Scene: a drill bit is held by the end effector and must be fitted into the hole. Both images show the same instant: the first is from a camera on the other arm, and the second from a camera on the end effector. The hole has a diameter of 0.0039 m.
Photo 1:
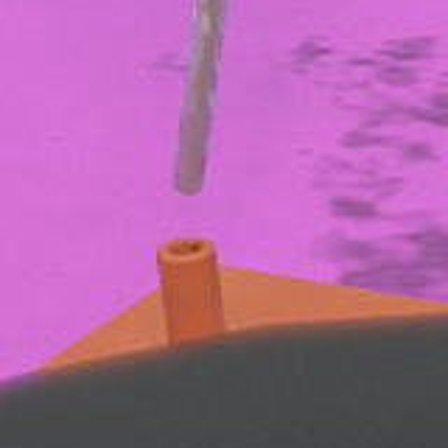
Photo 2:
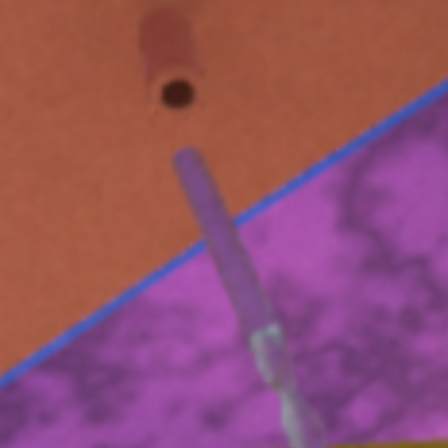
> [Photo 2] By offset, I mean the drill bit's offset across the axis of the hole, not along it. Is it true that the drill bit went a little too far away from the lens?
Yes
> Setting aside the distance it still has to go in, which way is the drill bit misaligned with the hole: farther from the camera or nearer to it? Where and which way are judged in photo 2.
Farther
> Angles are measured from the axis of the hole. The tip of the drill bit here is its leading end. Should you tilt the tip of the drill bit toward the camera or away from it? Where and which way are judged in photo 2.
away
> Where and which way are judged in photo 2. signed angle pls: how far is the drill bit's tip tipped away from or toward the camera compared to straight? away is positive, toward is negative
-13°
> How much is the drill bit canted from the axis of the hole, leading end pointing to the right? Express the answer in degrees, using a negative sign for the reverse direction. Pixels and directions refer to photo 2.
-8
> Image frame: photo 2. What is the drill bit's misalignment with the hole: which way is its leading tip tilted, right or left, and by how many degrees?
Left, 8 degrees
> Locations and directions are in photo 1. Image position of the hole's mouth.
(185, 247)
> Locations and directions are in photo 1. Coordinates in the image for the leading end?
(186, 188)
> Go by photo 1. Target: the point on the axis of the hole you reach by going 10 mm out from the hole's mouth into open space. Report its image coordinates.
(174, 167)
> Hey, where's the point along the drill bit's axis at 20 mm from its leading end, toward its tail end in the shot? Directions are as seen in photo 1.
(208, 27)
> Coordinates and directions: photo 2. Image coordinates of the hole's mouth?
(178, 95)
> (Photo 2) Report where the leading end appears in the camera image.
(186, 158)
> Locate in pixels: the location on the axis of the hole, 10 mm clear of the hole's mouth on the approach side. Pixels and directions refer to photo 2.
(186, 135)
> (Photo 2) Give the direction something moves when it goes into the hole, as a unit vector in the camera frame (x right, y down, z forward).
[-0.10, -0.65, 0.75]
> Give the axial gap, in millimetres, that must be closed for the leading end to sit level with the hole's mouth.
8.6 mm
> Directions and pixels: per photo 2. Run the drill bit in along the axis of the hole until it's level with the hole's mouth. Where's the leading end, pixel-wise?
(179, 123)
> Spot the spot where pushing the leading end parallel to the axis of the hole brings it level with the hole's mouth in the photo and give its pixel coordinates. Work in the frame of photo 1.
(195, 257)
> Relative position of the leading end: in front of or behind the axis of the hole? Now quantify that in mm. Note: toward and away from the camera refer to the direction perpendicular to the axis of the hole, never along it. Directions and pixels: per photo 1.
In front, 3.4 mm
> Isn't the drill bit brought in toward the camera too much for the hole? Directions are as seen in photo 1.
Yes
